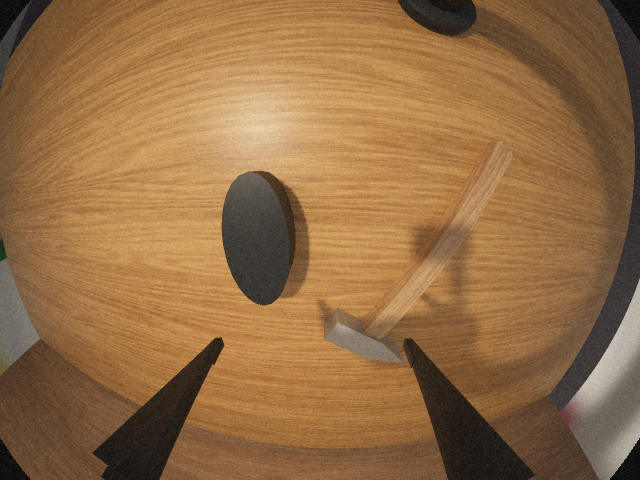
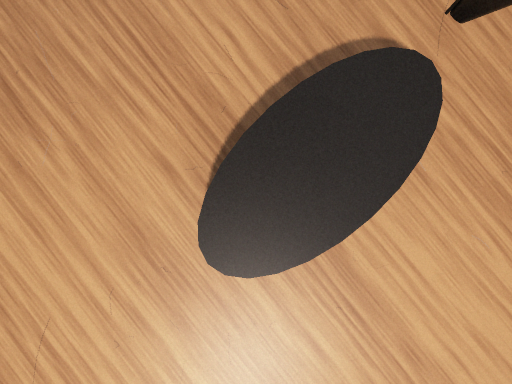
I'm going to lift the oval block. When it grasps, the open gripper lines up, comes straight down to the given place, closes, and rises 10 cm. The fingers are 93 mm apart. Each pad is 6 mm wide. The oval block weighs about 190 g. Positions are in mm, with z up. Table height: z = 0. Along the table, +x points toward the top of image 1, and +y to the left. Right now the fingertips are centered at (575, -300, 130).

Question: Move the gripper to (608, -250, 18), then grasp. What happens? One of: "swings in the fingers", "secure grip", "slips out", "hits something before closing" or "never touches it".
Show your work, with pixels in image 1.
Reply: Open fingertips: (216, 226) and (314, 222)
Their height above the table: 18 mm
Way in: clear.
The fingers overlap it by 20 mm from their tips.
Width at the pads: 57 mm
Once gripped, the pads press on it head-on.
Weight: about 190 g
Center of mass: (260, 237), 12 mm horizontally from the middle of where it's gripped
The pads can hold that.
Answer: secure grip

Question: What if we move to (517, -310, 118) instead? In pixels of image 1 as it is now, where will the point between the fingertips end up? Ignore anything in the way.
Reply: (328, 392)

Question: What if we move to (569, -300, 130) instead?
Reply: (311, 354)

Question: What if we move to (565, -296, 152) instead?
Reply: (299, 393)

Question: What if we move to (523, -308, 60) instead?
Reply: (327, 334)

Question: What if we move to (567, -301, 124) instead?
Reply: (313, 348)

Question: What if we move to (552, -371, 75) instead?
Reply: (409, 315)

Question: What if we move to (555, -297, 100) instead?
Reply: (309, 336)

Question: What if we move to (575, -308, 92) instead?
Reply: (328, 305)
